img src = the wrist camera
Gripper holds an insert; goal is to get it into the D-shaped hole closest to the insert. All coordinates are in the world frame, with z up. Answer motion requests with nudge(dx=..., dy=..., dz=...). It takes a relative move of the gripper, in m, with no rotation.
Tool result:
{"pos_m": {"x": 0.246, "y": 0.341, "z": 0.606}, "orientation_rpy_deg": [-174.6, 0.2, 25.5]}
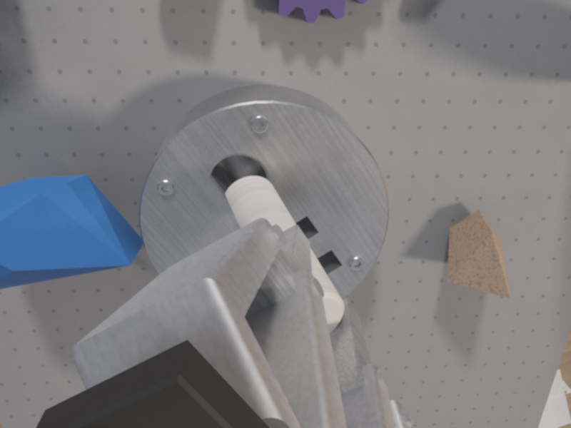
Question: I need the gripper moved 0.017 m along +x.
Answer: nudge(dx=0.017, dy=0.000, dz=0.000)

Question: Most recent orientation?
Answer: [-174.6, 0.2, 25.5]
